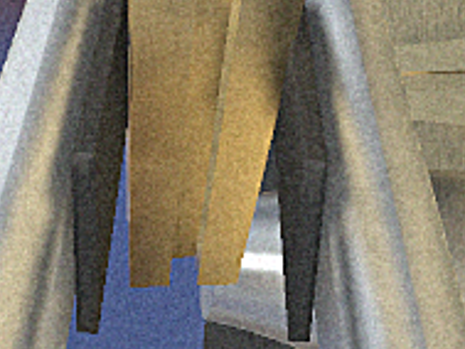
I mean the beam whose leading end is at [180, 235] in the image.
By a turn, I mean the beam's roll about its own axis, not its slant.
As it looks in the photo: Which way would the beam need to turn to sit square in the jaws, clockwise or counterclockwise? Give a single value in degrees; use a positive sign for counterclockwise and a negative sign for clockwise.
-5.1
